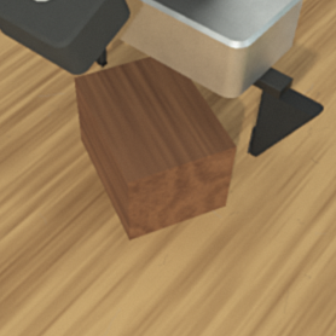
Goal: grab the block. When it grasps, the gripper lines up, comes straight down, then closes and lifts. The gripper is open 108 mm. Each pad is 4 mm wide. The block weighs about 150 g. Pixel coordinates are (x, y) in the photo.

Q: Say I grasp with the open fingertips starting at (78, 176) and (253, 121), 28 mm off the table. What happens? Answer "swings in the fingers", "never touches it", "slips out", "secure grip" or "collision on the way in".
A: secure grip
